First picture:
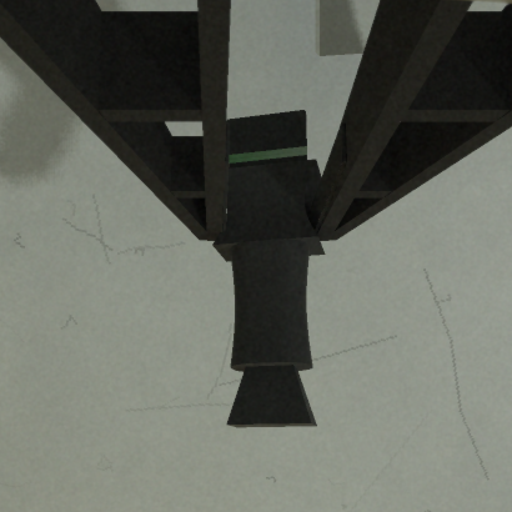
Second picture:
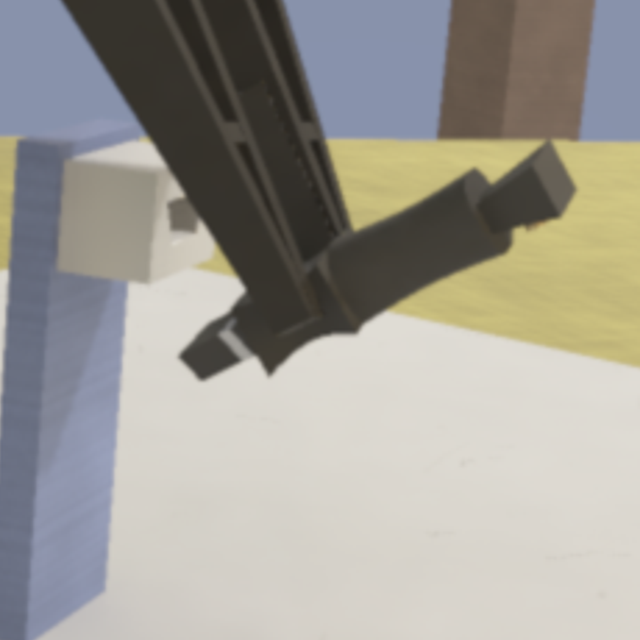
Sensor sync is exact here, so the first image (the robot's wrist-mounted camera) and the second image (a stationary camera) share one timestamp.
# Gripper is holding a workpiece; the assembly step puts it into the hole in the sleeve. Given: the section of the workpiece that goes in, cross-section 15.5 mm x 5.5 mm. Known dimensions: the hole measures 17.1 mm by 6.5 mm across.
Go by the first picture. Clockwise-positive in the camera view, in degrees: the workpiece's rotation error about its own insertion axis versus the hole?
-9°
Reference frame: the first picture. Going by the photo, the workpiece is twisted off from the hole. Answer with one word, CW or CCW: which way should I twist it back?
CW
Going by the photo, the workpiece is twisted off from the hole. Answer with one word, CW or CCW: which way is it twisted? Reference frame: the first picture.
CCW
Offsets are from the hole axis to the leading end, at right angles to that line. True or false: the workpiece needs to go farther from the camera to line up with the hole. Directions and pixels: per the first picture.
False
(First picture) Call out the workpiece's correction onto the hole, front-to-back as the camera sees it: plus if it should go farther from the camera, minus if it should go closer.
-14.2 mm
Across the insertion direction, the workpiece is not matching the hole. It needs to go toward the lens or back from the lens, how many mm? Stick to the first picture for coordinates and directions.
Toward the lens, 14.2 mm.
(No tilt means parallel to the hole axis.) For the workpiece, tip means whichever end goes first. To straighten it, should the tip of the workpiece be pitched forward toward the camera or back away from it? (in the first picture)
The tip should be pitched forward toward the camera.
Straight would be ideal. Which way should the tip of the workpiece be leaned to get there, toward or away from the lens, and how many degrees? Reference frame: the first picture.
Toward the lens, 34°
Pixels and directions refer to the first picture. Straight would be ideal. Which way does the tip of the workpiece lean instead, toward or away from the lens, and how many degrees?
Away from the lens, 34°
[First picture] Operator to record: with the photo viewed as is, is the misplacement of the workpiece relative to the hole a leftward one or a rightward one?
Leftward
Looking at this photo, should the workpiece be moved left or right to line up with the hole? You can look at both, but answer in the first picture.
It should be moved right.
